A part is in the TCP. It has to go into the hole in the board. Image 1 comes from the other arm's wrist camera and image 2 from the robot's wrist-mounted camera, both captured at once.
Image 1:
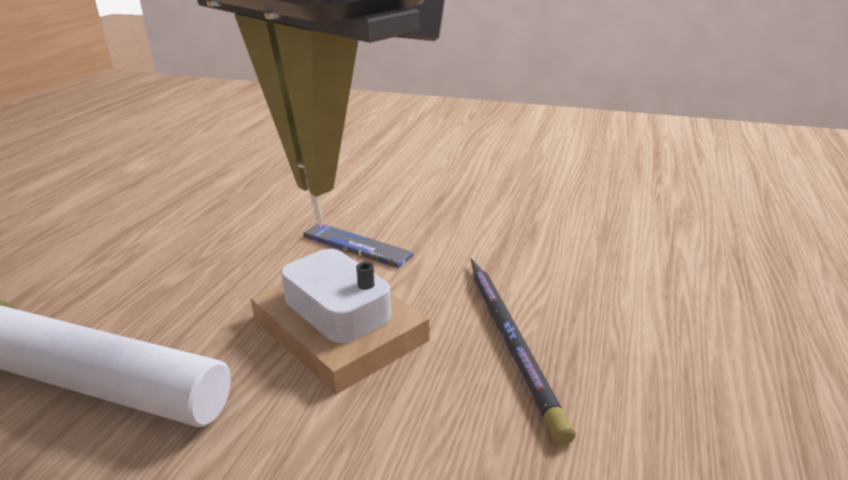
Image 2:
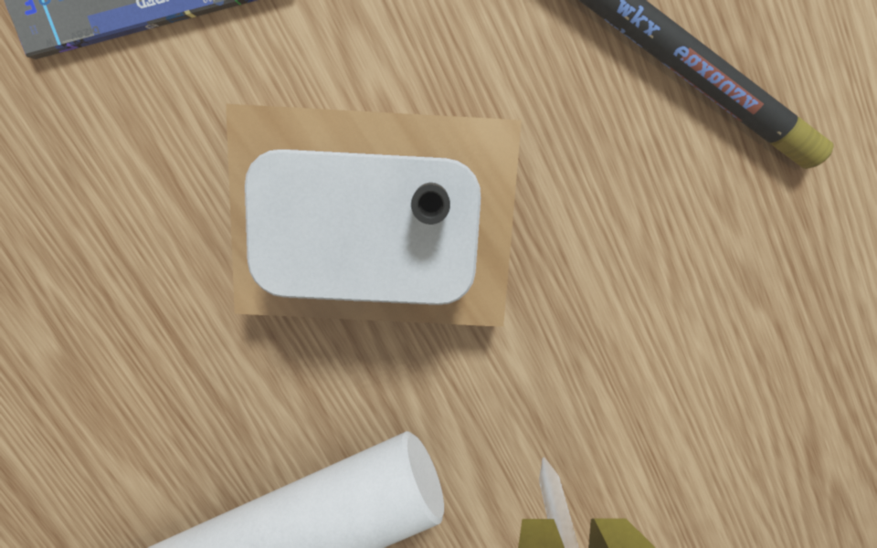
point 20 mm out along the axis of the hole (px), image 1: (362, 228)
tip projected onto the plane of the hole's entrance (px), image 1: (330, 311)
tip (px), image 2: (543, 458)
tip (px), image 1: (321, 227)
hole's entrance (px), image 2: (430, 204)
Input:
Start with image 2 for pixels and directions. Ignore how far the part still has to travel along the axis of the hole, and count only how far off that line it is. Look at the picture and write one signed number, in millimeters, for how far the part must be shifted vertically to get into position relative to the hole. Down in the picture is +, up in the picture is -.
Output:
-32.7 mm
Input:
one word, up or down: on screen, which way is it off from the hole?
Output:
down
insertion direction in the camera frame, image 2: [-0.01, -0.22, 0.98]
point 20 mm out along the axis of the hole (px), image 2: (429, 215)
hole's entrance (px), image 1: (364, 266)
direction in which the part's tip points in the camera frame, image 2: [0.03, -0.32, 0.95]
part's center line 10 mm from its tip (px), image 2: (557, 513)
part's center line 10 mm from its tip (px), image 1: (315, 205)
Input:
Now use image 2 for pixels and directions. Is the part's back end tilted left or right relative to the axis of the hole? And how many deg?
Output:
left, 2 deg
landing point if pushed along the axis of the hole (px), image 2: (505, 352)
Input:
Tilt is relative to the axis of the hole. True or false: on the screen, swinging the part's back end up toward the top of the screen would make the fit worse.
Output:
False
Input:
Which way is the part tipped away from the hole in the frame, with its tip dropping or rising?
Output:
rising
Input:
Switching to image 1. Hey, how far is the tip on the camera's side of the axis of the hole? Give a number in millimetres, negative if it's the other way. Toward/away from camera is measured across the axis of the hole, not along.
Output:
32.6
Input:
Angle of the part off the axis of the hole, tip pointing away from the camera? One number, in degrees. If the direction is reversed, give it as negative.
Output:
2
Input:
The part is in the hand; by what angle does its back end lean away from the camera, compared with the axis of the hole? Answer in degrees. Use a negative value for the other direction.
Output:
-2
